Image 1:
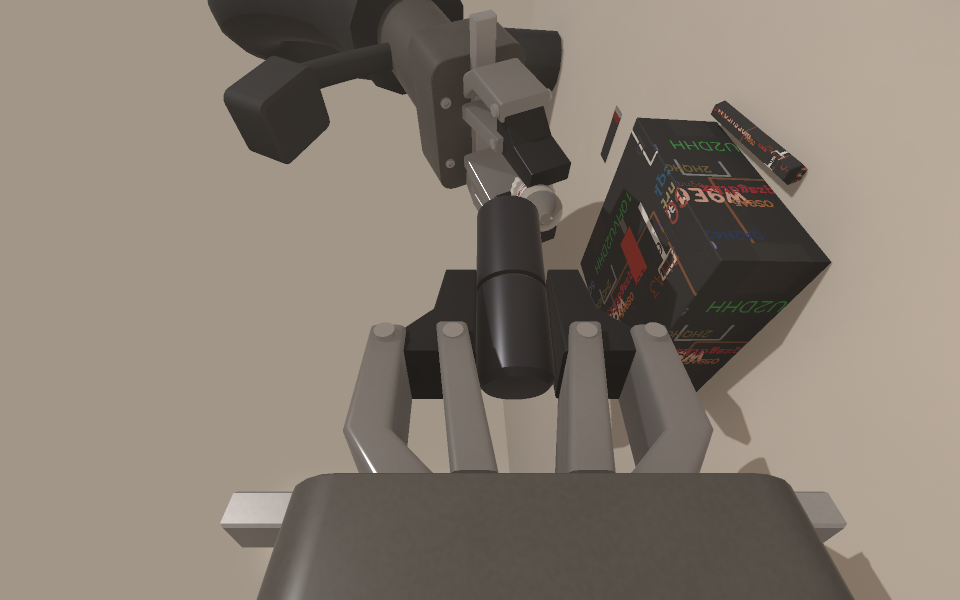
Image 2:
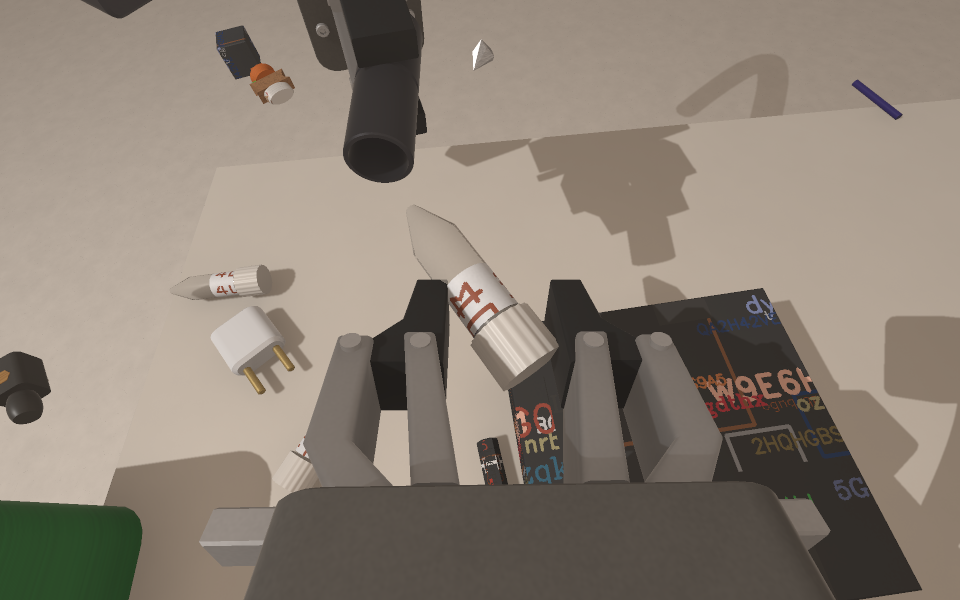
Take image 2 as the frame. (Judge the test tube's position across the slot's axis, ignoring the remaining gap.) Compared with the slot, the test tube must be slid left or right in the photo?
Left
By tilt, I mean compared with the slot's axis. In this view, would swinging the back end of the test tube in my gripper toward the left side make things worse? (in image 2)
No
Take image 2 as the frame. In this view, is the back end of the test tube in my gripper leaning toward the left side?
No
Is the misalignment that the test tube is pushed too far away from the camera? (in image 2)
Yes
